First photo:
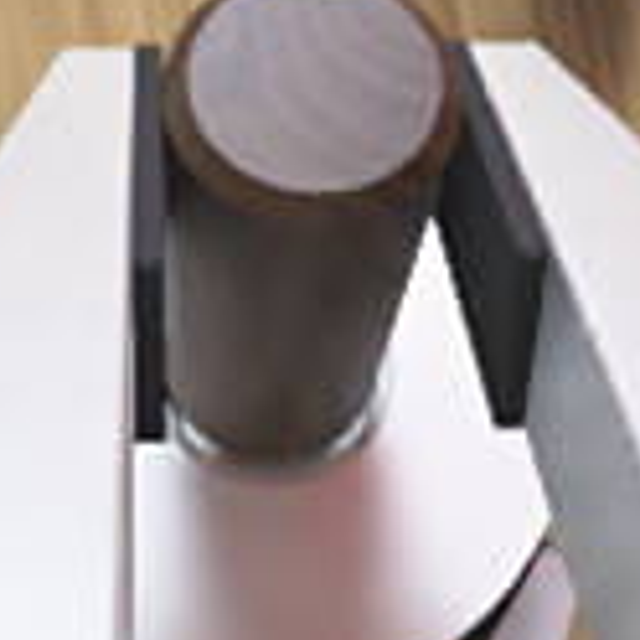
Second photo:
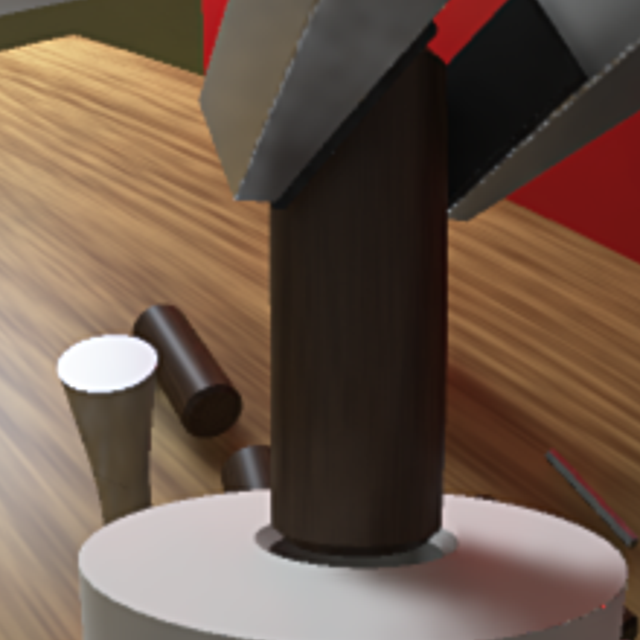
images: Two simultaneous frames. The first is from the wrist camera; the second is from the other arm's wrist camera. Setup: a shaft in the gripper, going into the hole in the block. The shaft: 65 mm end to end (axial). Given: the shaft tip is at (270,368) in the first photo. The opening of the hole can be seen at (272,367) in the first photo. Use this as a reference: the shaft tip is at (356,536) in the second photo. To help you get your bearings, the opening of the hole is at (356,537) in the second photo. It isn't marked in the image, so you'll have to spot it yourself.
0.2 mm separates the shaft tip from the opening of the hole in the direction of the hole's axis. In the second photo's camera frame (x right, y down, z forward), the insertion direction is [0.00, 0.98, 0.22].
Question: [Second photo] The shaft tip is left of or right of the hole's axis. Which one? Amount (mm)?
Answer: Left, 0.1 mm

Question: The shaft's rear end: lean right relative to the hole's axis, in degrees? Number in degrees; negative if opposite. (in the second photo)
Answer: 0

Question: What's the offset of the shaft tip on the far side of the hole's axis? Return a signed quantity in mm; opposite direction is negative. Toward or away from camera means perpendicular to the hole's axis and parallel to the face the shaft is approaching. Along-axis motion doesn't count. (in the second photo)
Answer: -0.2
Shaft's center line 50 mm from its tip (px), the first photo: (301,168)
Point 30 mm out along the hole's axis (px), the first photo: (291,262)
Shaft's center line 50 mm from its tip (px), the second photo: (358,163)
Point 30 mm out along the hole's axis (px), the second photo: (360,316)
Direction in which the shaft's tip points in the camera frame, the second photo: [0.01, 0.98, 0.22]
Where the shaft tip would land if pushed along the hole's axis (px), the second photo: (356,538)
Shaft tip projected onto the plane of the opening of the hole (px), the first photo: (270,368)

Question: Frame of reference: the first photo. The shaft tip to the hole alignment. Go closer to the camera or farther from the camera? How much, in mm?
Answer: Farther, 0.2 mm
